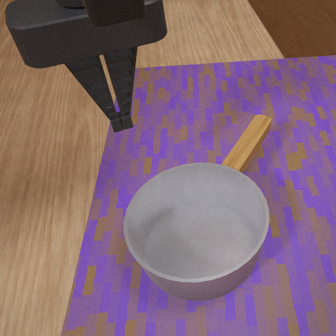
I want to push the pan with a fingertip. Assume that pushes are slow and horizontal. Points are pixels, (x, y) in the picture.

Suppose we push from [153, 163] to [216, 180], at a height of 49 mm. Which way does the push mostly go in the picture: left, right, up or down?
right

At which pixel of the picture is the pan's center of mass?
[202, 229]

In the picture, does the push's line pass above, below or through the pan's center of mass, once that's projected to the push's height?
Above it

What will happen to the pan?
It slides, and turns clockwise by about 25° (seen from above).
